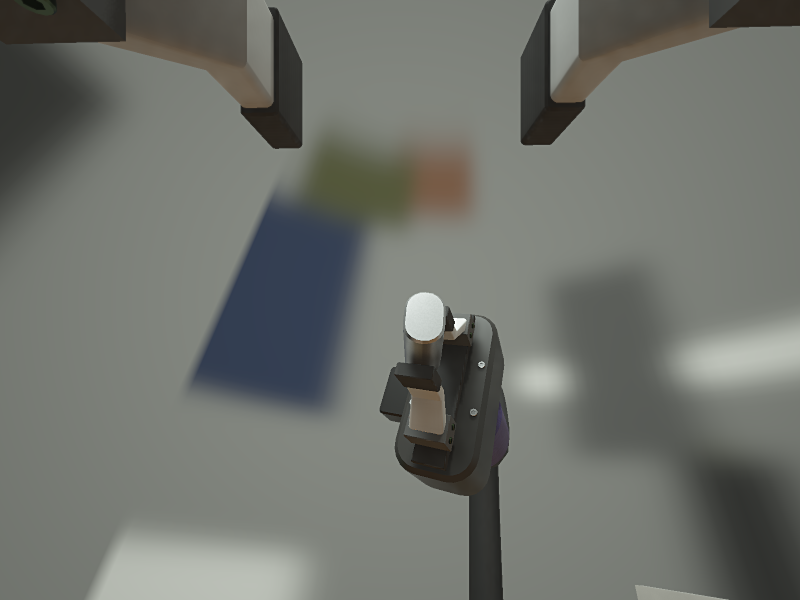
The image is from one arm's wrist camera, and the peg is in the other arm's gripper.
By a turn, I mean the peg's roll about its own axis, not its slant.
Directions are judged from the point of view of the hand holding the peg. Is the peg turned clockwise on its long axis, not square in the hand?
Yes
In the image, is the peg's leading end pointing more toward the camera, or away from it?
Toward
